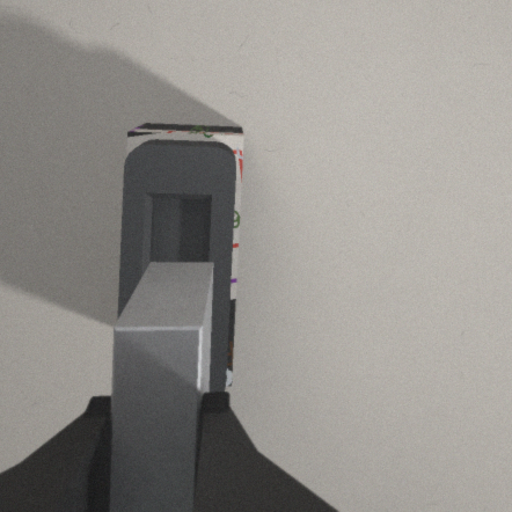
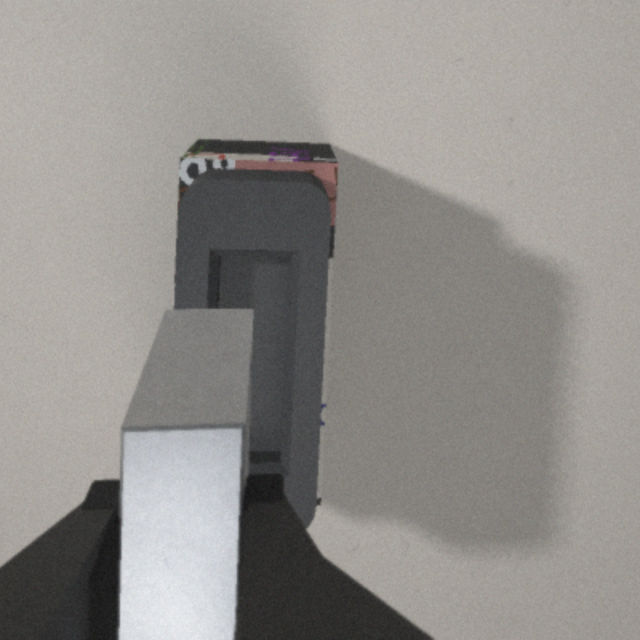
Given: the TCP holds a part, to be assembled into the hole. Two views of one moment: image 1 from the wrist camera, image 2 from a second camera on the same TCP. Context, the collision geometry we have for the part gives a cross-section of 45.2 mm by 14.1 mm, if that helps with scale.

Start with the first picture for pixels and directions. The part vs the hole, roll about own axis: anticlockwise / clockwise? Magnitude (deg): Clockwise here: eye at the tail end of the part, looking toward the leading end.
Anticlockwise, 1°
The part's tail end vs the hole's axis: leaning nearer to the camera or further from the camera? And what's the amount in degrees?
Nearer, 2°
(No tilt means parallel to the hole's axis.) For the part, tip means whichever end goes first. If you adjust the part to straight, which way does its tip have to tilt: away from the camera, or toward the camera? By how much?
Toward the camera, 2 degrees
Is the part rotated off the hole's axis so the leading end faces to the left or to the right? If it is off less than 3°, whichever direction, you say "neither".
neither
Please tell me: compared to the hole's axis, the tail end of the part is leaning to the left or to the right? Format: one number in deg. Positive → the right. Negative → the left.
-1
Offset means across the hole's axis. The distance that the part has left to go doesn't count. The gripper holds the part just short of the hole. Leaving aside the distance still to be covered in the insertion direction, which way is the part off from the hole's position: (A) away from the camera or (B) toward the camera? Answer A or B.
A
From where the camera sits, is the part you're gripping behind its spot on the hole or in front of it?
Behind
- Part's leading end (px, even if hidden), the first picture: [179, 360]
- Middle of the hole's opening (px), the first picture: [175, 277]
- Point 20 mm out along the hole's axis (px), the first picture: [167, 302]
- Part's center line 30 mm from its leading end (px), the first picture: [160, 435]
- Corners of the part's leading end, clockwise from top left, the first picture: [152, 263], [211, 263], [204, 455], [145, 458]
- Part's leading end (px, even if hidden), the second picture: [206, 441]
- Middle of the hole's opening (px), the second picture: [249, 363]
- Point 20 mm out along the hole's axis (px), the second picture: [245, 403]
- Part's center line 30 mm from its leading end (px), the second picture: [186, 562]
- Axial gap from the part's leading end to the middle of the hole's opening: 43.9 mm
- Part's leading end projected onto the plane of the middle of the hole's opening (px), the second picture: [226, 344]
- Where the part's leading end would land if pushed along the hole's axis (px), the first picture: [192, 291]
